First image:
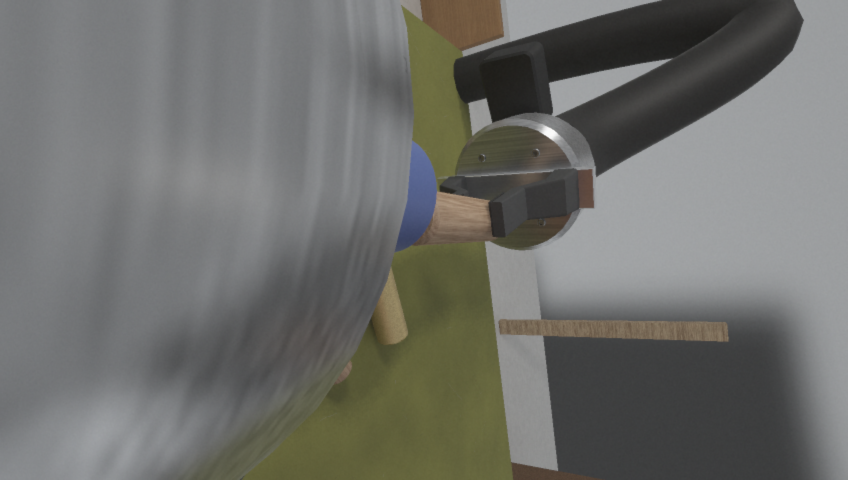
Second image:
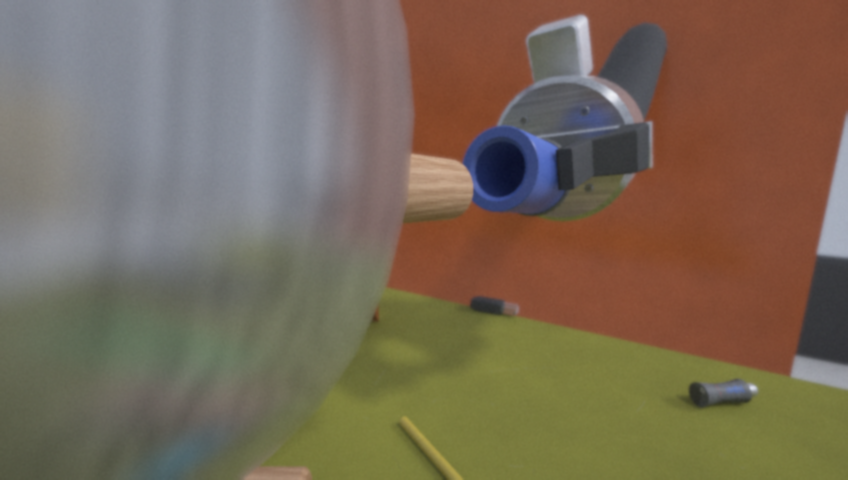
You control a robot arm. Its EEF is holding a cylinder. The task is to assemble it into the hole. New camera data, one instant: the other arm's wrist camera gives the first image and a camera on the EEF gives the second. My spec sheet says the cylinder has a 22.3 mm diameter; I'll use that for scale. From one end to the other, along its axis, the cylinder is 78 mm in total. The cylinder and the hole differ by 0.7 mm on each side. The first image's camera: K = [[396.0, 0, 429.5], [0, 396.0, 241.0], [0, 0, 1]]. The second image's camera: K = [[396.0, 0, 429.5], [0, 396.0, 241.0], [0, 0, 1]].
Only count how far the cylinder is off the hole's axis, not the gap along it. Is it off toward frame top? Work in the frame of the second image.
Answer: No

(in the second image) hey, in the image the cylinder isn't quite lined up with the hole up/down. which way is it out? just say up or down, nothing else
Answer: down

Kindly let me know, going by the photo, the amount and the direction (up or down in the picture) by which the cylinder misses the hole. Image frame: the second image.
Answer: Down, 11.2 mm

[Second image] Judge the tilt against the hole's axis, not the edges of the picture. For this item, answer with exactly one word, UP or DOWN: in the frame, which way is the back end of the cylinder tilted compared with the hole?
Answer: DOWN

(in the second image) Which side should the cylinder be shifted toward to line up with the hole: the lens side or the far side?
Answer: the lens side

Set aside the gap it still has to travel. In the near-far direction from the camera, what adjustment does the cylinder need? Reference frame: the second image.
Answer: Move it nearer the camera.
